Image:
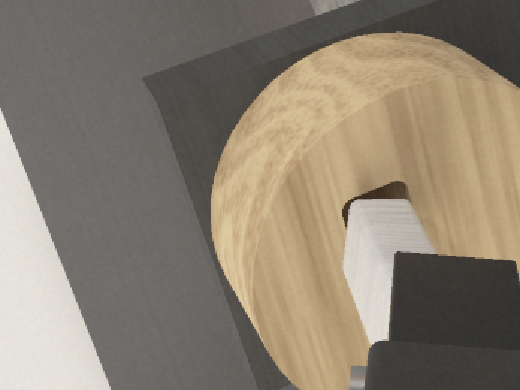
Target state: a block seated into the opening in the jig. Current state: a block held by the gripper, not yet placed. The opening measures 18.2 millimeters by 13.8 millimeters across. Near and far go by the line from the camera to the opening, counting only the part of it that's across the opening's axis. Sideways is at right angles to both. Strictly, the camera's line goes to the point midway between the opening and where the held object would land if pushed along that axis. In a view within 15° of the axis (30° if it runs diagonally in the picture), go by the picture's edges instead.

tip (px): (376, 236)
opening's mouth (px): (382, 230)
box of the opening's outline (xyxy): [338, 176, 424, 282]
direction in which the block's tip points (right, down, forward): [-0.26, -0.42, 0.87]
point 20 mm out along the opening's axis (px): (425, 277)
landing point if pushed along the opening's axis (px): (373, 233)

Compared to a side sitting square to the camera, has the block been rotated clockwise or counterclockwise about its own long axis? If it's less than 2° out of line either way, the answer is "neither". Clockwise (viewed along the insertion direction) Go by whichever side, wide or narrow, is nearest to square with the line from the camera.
clockwise

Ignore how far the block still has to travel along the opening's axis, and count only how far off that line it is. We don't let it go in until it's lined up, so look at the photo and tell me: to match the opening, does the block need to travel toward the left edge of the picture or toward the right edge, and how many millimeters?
Toward the right edge, 2 mm

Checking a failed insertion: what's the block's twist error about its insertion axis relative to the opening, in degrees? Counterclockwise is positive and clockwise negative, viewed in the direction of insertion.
-19°

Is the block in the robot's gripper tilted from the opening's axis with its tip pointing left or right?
right

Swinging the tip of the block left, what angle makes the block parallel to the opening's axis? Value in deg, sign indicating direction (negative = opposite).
9
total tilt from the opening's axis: 9°
